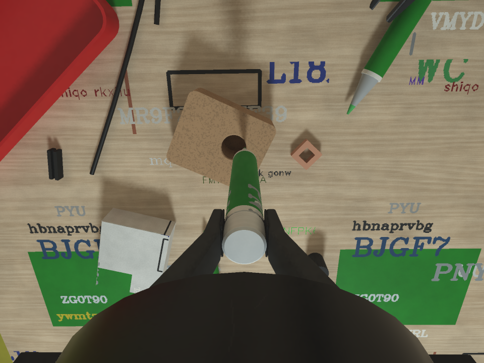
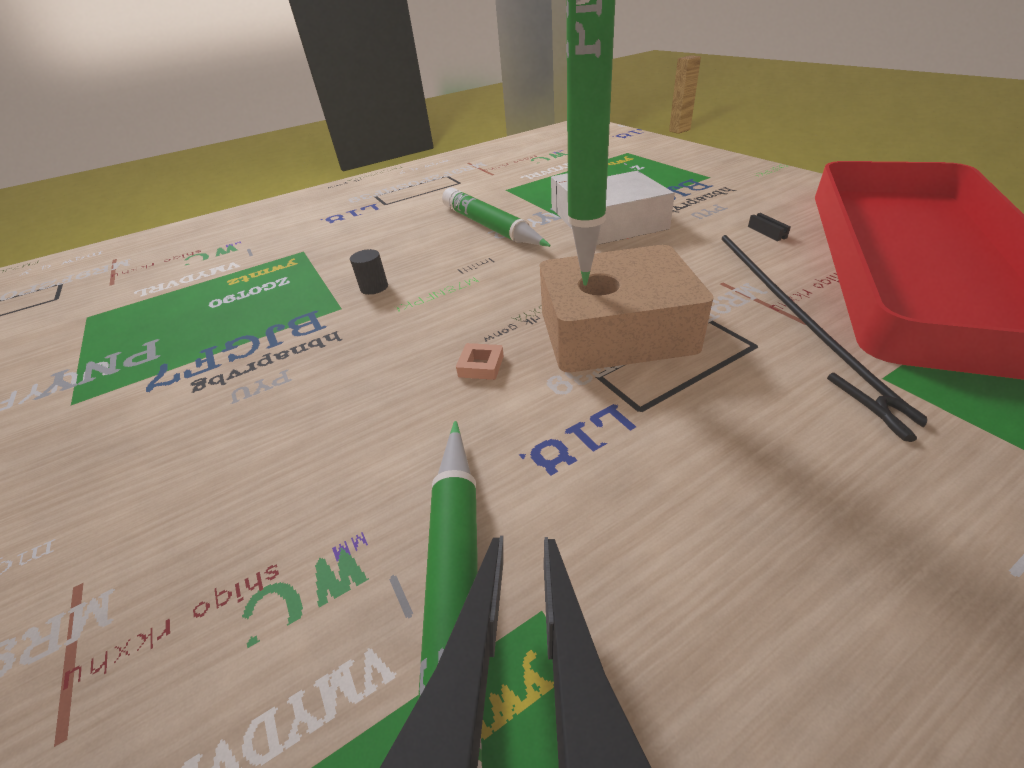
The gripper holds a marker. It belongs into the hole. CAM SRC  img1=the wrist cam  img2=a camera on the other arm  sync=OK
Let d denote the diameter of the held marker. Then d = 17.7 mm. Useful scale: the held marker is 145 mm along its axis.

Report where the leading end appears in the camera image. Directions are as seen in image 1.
(244, 148)
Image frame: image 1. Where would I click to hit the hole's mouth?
(233, 147)
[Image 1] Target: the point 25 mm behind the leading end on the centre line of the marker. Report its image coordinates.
(244, 157)
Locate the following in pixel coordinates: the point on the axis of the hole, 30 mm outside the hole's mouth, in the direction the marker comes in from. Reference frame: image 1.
(232, 157)
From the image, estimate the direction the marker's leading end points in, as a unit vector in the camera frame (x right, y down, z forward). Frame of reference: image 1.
[0.01, -0.37, 0.93]
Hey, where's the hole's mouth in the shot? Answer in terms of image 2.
(599, 284)
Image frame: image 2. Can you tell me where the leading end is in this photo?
(585, 284)
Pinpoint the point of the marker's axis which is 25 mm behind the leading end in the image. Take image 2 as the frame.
(586, 239)
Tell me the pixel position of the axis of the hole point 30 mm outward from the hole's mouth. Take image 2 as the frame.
(601, 230)
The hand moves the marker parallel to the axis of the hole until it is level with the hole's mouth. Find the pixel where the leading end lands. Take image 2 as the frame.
(585, 289)
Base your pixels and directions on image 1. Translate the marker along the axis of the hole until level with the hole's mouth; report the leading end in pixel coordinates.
(244, 147)
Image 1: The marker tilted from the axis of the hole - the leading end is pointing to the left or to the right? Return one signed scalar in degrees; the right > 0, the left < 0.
0.1
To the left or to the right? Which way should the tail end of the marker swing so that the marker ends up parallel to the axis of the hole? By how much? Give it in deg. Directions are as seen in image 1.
0.1° right
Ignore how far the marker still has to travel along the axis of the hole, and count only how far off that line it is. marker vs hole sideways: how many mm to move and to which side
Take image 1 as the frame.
9.5 mm, left
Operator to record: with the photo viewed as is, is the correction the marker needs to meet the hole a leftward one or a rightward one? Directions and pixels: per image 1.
Leftward
